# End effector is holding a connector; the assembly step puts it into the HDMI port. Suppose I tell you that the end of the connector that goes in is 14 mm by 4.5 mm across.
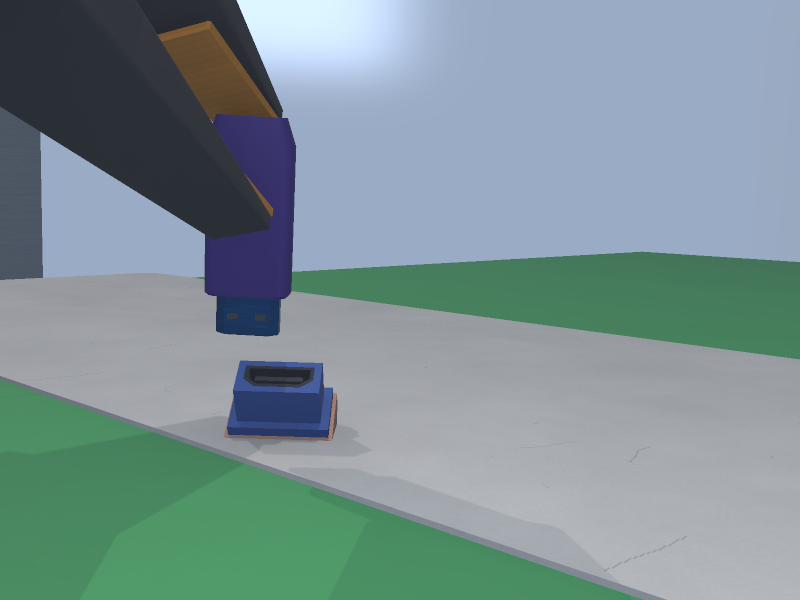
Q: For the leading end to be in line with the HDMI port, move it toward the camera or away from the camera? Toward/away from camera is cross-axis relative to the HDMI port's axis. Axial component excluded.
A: toward
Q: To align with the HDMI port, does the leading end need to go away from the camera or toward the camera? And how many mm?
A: 2 mm toward
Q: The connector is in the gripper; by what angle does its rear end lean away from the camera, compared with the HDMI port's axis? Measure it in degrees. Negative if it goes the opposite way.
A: +26
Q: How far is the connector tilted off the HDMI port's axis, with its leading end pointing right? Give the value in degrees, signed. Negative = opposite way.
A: -7
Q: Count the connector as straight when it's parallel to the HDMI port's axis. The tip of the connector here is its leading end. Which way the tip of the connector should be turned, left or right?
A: It should be turned to the right.
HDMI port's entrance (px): (278, 376)
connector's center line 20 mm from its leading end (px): (249, 244)
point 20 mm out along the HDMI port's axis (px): (272, 310)
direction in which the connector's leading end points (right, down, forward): [-0.06, 0.98, 0.20]
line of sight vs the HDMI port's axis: 47°
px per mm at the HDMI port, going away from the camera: 2.9
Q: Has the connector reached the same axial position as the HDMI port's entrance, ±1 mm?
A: no
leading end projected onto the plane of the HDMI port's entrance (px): (252, 373)
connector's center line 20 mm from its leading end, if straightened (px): (239, 261)
